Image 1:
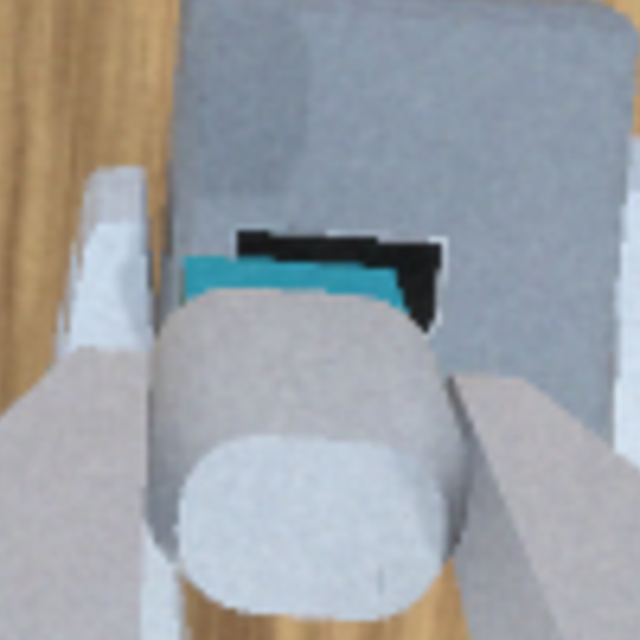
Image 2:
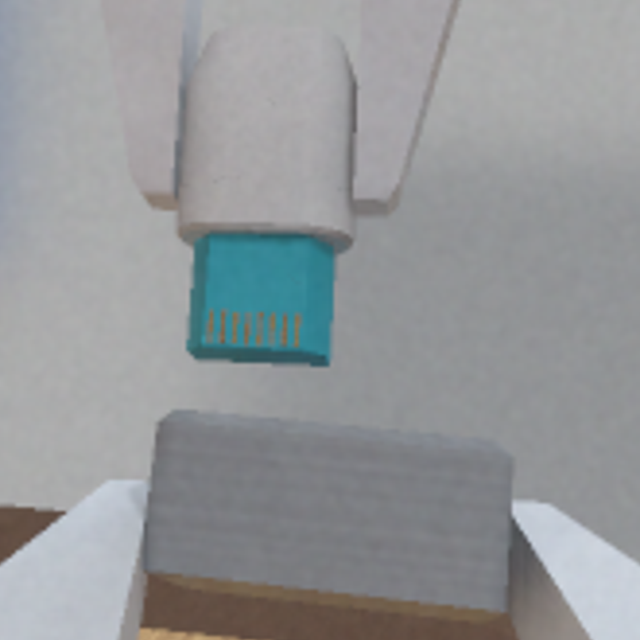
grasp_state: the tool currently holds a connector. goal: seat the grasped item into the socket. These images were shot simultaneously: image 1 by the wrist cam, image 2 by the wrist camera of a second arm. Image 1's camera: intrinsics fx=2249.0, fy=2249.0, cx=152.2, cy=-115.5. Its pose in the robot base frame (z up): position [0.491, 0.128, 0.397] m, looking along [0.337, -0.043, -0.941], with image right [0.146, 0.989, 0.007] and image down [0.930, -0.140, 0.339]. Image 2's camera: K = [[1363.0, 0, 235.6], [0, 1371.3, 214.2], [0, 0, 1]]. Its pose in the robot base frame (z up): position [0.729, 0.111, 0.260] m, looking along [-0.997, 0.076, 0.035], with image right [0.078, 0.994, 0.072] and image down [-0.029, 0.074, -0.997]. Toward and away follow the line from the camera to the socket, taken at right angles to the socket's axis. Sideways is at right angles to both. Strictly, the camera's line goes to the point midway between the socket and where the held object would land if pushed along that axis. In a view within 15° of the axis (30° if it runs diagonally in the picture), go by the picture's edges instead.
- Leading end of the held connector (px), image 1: (282, 325)
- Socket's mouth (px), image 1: (335, 301)
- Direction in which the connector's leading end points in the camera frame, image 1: [0.01, -0.13, 0.99]
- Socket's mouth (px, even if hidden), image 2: (293, 436)
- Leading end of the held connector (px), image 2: (257, 356)
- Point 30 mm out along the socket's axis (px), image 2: (320, 172)
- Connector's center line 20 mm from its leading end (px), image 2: (268, 180)
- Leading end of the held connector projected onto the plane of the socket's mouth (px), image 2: (248, 432)
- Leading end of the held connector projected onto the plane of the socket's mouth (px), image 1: (273, 296)
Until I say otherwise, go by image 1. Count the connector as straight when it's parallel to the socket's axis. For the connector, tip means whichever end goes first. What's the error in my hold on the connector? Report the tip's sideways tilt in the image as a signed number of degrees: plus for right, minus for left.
4°
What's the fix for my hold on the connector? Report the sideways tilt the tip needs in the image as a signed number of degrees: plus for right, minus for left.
-4°
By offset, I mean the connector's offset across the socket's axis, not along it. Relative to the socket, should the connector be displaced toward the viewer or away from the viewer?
Away from the viewer
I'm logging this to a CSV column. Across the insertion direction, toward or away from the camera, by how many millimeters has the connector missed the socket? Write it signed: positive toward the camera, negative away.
2.2
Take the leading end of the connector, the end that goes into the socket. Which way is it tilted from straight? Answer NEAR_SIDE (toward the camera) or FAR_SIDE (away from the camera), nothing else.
NEAR_SIDE
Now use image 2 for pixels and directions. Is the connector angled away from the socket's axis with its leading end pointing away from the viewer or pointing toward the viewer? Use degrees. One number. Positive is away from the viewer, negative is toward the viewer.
+3
